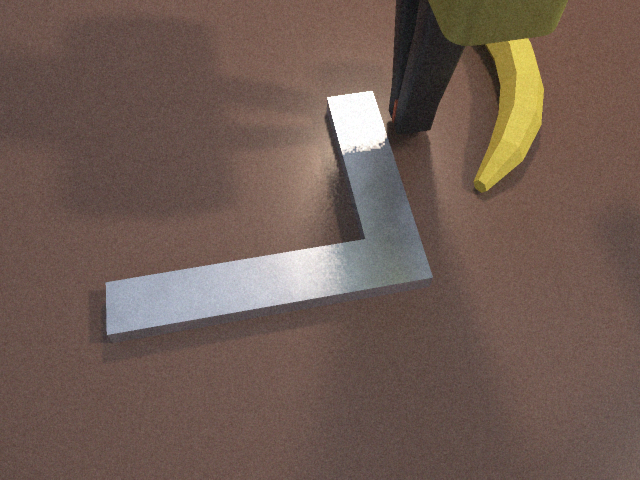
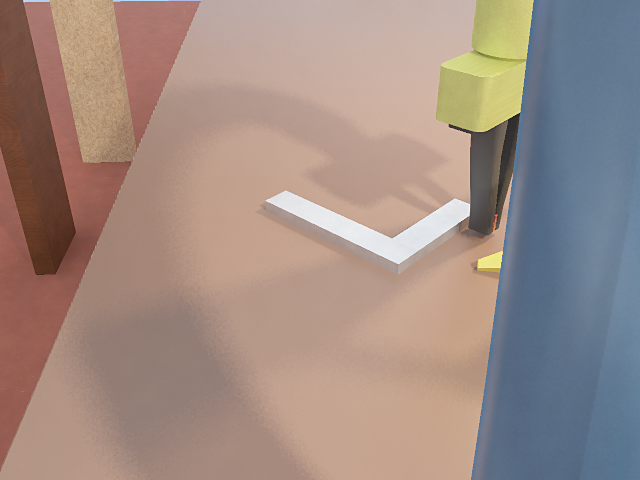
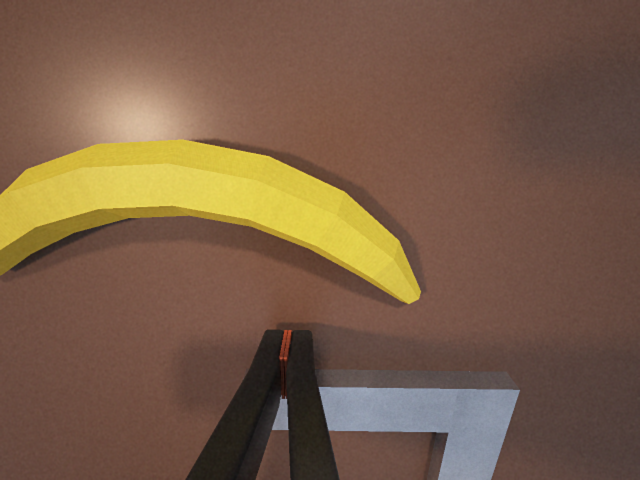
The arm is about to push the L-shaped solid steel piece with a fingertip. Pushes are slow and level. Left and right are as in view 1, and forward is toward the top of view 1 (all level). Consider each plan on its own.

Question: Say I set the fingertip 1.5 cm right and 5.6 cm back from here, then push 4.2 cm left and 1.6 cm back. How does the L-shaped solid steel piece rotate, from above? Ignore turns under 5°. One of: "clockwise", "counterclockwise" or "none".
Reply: none

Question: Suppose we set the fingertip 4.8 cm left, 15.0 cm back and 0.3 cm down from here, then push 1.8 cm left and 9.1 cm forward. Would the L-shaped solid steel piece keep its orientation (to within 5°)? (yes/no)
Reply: yes

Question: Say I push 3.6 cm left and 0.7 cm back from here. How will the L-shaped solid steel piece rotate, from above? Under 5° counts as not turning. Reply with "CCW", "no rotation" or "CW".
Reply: CCW

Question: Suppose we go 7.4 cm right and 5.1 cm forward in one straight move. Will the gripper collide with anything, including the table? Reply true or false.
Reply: true

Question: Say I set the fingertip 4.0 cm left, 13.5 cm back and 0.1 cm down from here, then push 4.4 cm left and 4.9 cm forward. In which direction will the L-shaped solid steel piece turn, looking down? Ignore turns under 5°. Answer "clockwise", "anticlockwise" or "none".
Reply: clockwise

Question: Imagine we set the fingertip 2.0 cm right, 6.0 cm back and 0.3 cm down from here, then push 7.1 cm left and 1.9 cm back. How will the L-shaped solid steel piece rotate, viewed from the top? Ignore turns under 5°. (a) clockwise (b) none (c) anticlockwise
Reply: b

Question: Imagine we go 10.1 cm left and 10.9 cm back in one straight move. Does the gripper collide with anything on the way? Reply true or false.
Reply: true

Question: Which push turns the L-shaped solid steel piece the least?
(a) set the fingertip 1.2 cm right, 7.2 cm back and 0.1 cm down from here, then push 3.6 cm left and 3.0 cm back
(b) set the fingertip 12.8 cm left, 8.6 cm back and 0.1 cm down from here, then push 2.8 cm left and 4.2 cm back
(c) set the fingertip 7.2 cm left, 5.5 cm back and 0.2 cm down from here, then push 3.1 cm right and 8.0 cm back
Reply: (c)

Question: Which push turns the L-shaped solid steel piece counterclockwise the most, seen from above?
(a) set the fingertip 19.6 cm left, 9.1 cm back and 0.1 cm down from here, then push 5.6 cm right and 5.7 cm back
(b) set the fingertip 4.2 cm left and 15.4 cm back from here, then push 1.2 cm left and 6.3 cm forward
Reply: (a)

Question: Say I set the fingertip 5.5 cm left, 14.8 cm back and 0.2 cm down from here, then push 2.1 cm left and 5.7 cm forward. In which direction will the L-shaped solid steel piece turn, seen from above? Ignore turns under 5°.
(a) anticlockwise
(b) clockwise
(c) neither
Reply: b

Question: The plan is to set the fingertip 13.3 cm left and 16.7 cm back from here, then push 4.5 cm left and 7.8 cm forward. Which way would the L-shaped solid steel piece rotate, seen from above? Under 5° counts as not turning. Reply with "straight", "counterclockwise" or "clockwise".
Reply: clockwise

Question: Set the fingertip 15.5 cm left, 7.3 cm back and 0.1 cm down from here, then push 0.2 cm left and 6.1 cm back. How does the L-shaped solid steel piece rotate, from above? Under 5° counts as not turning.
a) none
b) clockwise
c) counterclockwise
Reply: c

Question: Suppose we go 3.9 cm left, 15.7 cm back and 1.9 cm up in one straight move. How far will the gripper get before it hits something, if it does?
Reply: About 1.8 cm
